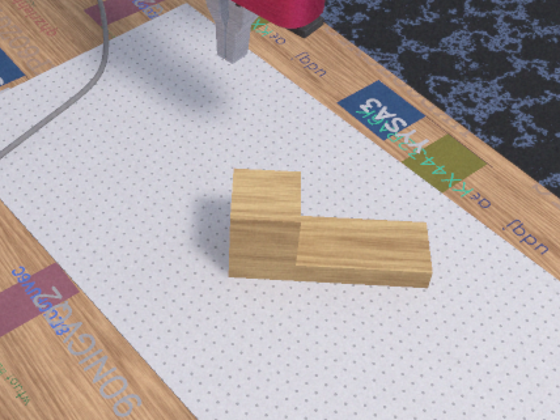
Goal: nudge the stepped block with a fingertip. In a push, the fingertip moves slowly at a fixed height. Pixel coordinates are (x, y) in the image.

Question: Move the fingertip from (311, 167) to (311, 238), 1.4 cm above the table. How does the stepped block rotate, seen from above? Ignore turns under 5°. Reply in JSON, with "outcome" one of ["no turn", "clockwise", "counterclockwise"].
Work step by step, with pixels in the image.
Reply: In the image, it goes mostly down.
The center of mass is at (299, 234). Projected to the push's height, it's at (299, 242).
The push's line passes right of the center of mass.
Pushing down, right of the center of mass, turns it clockwise.
Answer: {"outcome": "clockwise"}
